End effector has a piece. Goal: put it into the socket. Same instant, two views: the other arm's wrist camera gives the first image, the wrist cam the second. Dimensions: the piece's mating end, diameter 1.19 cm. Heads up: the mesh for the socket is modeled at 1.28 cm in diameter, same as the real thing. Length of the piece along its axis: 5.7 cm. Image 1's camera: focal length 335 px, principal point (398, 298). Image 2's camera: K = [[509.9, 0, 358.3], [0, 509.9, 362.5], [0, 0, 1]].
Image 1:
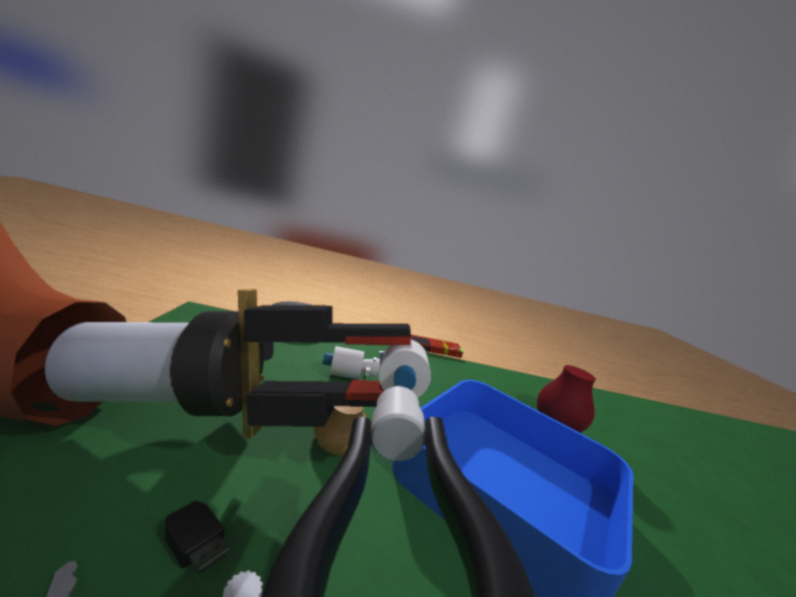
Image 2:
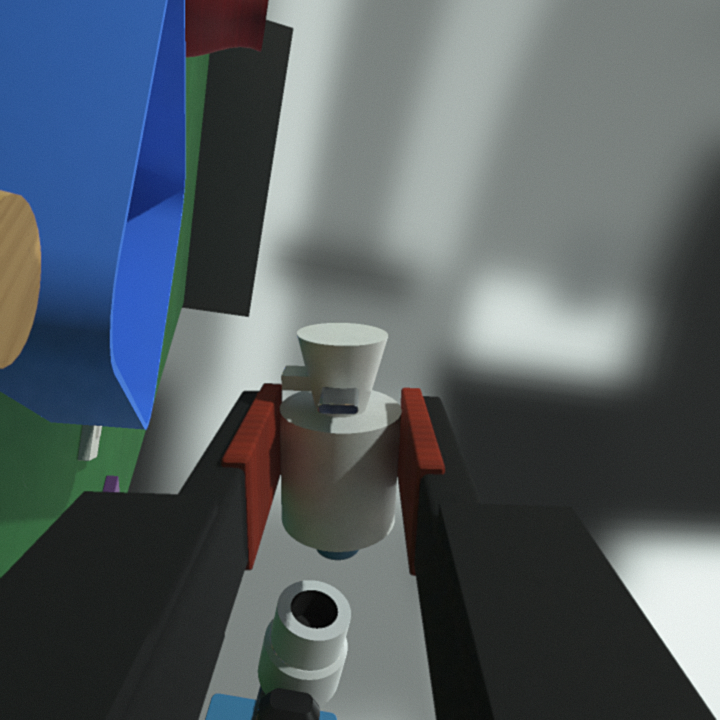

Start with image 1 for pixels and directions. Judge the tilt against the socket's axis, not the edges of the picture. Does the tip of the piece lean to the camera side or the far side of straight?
It leans to the camera side, by 10.8°.
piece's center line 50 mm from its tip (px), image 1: (405, 356)
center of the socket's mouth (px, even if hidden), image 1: (397, 405)
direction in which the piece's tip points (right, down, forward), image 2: [-0.03, 0.95, 0.30]
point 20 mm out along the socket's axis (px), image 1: (397, 383)

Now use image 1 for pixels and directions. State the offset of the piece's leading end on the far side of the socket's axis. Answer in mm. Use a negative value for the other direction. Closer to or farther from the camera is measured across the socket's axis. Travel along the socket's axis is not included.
-2

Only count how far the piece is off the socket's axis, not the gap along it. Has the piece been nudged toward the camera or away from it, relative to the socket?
Toward it
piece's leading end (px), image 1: (404, 381)

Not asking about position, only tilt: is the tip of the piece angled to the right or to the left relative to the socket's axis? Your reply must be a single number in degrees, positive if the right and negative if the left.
-1.3
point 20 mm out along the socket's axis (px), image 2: (329, 547)
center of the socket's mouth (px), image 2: (314, 608)
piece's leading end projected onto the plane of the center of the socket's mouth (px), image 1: (405, 400)

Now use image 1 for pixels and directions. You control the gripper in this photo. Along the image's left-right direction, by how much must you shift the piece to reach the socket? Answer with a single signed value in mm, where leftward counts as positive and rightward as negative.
+4 mm

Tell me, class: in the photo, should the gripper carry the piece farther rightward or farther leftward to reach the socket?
It should carry it farther leftward.
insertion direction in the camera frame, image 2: [-0.22, 0.92, 0.32]
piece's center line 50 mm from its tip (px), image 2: (342, 361)
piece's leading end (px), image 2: (337, 545)
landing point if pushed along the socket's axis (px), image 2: (324, 599)
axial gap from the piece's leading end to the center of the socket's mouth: 18 mm

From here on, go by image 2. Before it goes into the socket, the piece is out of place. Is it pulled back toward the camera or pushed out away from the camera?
Pushed out

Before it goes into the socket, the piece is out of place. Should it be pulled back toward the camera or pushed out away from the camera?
Pulled back

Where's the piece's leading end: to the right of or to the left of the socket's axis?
right
